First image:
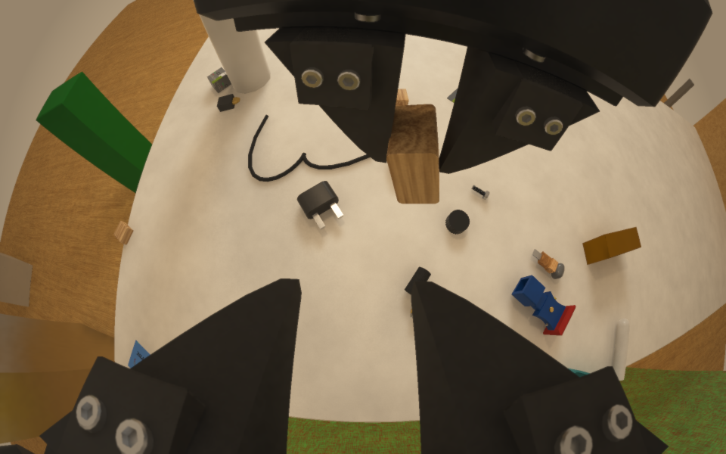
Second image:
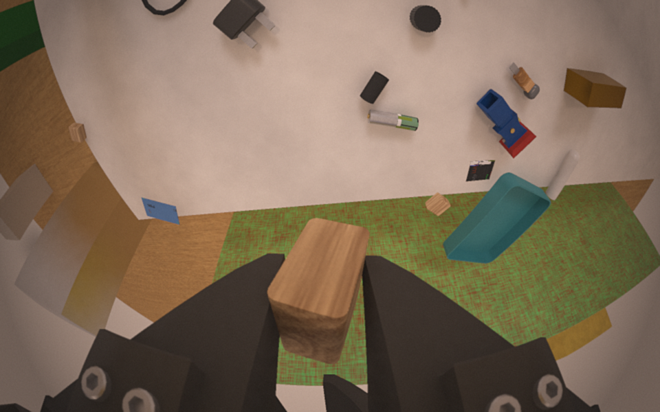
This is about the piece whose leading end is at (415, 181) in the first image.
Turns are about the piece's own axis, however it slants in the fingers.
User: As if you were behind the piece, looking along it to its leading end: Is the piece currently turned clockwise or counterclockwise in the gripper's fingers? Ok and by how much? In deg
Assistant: Clockwise, 17 deg
